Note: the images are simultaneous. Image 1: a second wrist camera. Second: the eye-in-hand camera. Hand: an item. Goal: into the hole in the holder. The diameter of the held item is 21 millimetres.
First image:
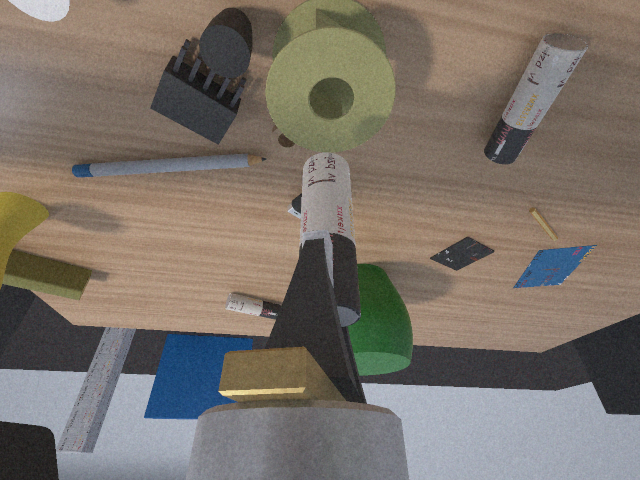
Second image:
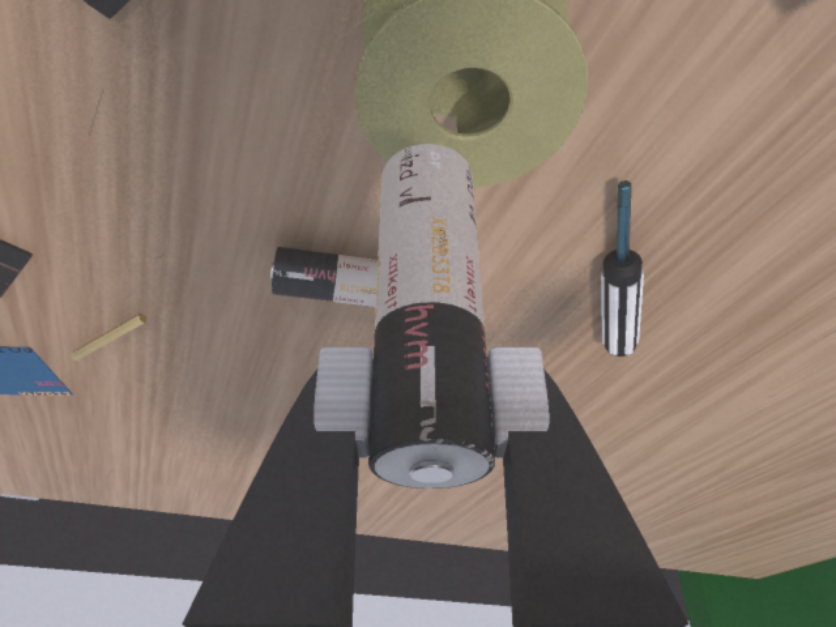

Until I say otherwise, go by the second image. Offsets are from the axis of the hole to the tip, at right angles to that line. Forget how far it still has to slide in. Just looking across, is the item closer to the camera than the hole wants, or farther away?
closer
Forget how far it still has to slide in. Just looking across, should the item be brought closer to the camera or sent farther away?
farther away
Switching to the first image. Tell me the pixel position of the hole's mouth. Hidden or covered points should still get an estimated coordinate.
(331, 100)
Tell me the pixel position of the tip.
(326, 170)
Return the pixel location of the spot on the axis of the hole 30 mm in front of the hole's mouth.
(333, 139)
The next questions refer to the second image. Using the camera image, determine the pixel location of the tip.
(427, 179)
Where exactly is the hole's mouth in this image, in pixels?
(470, 105)
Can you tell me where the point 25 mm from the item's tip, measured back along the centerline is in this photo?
(428, 261)
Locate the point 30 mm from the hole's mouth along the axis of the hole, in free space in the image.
(476, 181)
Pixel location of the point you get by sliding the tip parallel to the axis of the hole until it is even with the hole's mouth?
(426, 88)
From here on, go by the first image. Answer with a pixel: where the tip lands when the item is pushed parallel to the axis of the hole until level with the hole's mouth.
(325, 124)
